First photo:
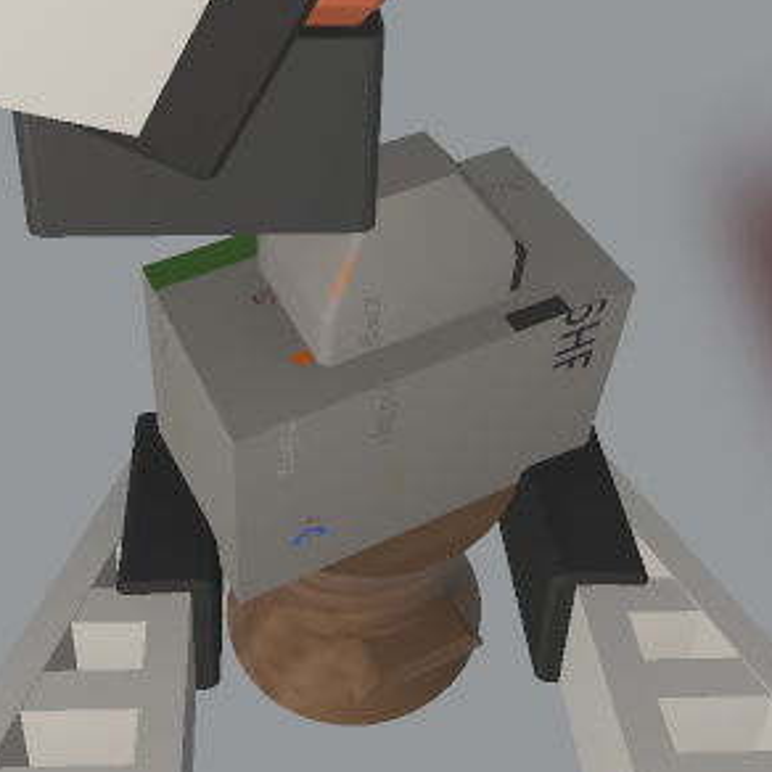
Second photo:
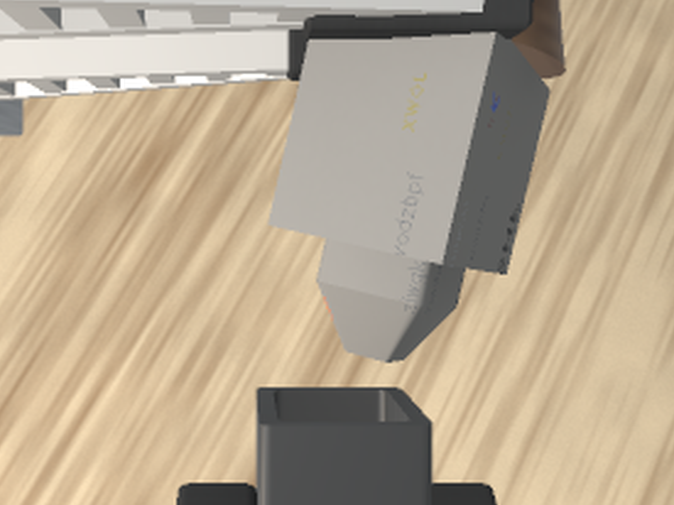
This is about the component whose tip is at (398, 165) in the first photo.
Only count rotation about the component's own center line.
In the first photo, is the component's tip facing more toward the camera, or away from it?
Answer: toward
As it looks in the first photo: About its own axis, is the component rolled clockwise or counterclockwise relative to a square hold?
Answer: counterclockwise
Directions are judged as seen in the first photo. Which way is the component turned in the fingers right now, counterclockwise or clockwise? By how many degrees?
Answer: 24 degrees counterclockwise
